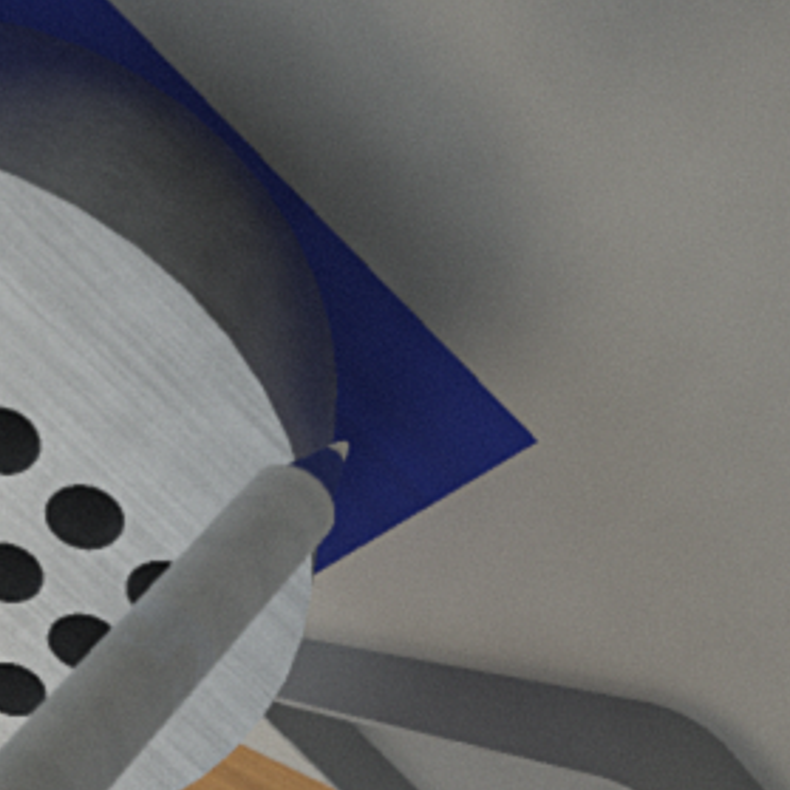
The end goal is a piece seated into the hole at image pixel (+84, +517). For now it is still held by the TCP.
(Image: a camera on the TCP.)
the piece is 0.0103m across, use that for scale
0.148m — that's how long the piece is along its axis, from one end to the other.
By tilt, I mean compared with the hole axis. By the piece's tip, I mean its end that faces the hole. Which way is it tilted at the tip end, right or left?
right

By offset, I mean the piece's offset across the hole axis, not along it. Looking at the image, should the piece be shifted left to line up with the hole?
Yes

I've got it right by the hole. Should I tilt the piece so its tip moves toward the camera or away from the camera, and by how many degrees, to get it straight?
Tip away from the camera, 5°

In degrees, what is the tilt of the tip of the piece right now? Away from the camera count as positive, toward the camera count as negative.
-5°

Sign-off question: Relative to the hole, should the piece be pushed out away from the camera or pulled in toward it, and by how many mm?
Out away from the camera, 25.7 mm

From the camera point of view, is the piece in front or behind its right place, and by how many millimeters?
In front, 25.7 mm

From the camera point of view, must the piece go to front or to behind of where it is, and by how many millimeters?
To behind, 25.7 mm
